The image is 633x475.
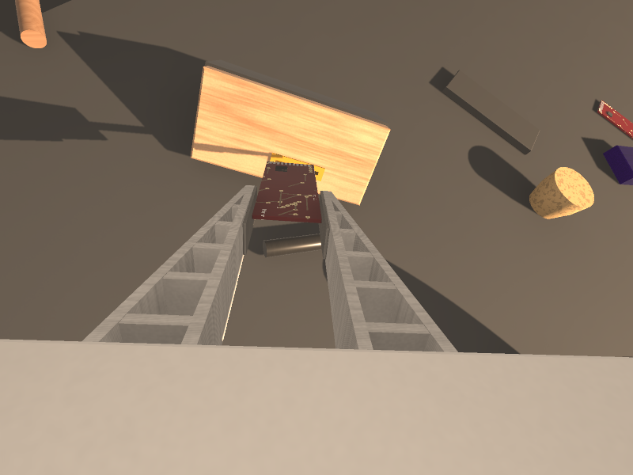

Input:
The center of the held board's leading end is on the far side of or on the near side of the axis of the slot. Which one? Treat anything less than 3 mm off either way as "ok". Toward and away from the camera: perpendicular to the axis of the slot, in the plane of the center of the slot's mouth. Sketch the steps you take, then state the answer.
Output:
Tip at (290, 164), slot at (297, 167)
Gap along the axis ≈ 10.0 mm
Pushed straight in, it lands at (290, 159)
Its miss has a component of 8.3 px to the near side
Scale that way ≈ 1.76 px/mm
Offset = 8.3 / 1.76 = 4.7 mm
Answer: Near side
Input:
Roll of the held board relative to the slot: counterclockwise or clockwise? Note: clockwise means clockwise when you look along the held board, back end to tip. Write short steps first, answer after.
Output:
Across its tip, its midline runs from (267, 162) to (313, 166)
Matched to the slot, that would run from (267, 157) to (312, 170)
So it's rolled about 12° counterclockwise
Answer: Counterclockwise
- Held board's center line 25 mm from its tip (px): (289, 180)
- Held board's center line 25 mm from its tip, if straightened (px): (289, 180)
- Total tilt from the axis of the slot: 0 degrees
